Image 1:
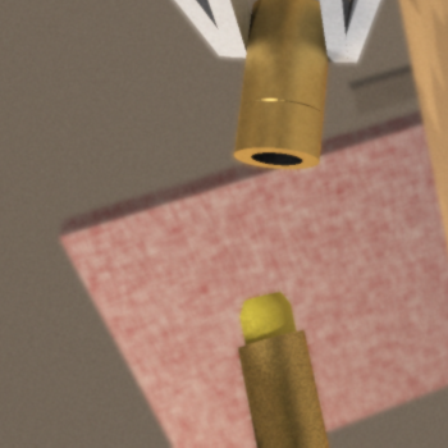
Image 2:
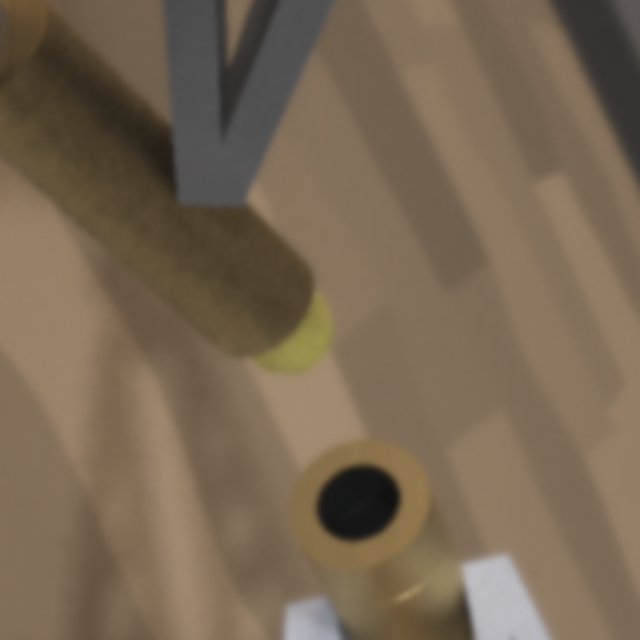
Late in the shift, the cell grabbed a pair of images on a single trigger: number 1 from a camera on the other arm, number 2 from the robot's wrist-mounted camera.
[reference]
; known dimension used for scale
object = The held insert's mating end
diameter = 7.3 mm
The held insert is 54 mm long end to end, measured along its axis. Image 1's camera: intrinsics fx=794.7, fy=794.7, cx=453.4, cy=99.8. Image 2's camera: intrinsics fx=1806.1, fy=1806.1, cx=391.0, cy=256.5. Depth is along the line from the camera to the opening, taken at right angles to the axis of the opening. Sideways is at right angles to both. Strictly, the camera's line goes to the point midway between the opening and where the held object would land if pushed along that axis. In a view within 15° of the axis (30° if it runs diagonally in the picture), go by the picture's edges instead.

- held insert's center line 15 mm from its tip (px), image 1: (284, 403)
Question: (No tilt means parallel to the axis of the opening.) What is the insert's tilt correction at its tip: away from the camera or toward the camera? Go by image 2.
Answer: The tip needs 8° away from the camera.
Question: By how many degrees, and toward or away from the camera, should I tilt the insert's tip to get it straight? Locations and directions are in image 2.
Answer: 8 degrees, away from the camera.
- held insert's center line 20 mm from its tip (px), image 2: (153, 202)
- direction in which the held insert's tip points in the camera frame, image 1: [-0.26, -0.93, 0.24]
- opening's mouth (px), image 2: (358, 502)
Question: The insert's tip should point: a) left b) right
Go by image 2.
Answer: a
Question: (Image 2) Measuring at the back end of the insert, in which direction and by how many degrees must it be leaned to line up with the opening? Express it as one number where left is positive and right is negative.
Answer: -16°
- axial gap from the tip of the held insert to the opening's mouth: 19.5 mm
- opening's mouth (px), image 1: (277, 159)
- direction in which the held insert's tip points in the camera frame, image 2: [0.50, 0.53, 0.69]
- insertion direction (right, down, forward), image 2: [0.21, 0.59, 0.78]
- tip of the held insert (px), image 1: (262, 296)
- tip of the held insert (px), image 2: (303, 343)
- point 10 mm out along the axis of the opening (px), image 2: (330, 443)
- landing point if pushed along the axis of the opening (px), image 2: (359, 466)
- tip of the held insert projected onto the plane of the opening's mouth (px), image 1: (276, 164)
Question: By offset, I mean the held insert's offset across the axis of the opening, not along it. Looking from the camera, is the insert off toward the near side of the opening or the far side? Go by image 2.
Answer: Far side
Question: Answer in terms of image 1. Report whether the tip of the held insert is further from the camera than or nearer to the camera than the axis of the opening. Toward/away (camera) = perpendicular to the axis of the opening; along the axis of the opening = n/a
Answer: further
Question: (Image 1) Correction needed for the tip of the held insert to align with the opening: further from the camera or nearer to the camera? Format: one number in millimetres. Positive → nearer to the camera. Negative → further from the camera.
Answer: +3.5
